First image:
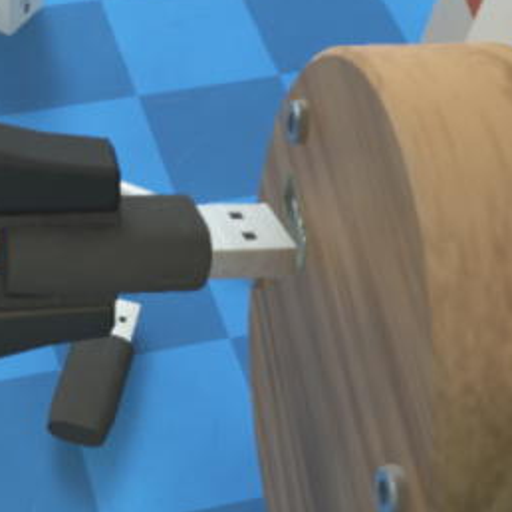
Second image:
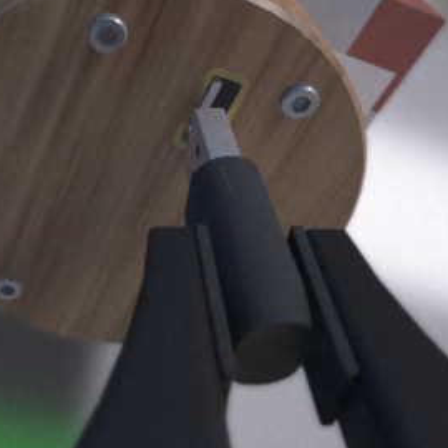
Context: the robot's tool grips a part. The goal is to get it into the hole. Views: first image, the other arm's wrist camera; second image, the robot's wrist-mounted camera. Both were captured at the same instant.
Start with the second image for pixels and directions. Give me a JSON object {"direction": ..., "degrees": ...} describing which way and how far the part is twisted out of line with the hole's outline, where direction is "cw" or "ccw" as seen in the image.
{"direction": "ccw", "degrees": 19}
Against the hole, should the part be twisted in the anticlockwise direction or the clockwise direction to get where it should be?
clockwise
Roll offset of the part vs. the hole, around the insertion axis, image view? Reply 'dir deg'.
ccw 19
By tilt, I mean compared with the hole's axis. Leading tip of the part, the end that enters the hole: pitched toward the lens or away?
Toward the lens
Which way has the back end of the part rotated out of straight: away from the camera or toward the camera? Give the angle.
Away from the camera, 9°
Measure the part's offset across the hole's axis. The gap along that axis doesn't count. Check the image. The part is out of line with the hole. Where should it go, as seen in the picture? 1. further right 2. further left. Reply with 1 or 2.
1
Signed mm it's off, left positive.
2 mm
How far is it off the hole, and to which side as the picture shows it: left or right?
2 mm to the left
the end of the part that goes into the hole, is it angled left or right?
left
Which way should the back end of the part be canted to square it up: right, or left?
It should be canted left.
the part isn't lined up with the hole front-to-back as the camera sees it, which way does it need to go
forward, toward the camera
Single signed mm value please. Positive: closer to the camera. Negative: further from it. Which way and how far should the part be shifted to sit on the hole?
2
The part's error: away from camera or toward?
Away from the camera.
